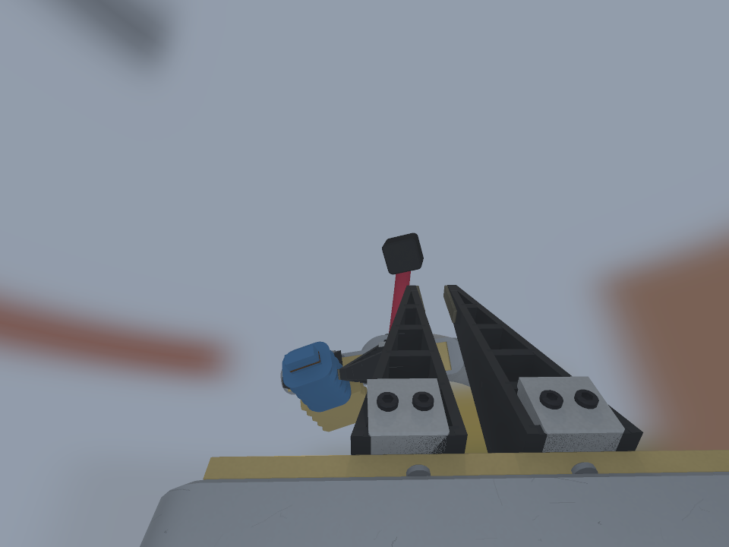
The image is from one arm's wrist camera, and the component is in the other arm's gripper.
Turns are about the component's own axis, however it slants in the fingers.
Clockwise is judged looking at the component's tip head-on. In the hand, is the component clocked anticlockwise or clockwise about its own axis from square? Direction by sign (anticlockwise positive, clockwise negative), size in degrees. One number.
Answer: 13.2
